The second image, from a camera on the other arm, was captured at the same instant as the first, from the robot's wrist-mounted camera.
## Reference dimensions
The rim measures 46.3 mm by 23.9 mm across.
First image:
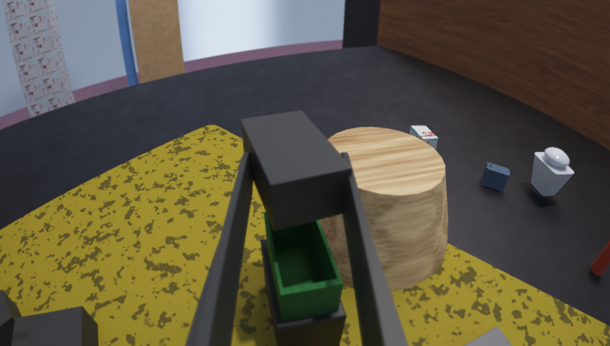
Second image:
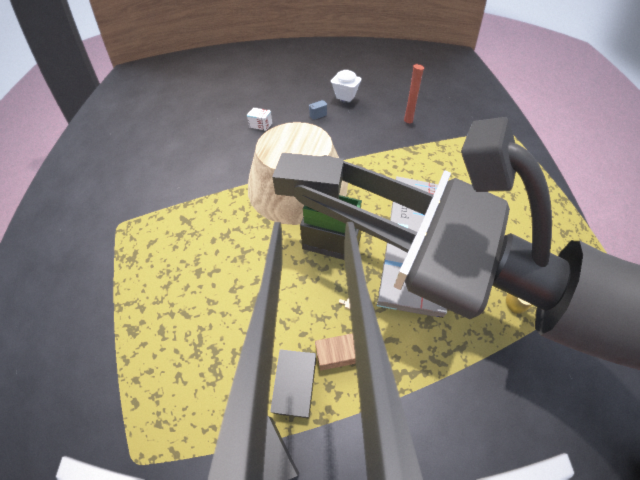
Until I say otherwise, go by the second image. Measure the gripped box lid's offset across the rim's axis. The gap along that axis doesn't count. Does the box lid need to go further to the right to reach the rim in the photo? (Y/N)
Y

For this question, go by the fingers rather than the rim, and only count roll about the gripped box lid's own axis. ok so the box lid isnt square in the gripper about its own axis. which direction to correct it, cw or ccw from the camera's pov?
cw

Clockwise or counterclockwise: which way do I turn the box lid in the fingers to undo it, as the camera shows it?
clockwise

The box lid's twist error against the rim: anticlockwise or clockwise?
The twist error is anticlockwise.

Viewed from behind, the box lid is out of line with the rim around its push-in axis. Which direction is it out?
Counterclockwise

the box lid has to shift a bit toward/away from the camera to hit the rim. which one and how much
toward, 6.3 mm

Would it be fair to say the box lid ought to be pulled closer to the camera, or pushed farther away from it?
pulled

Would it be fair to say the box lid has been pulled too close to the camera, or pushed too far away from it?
pushed
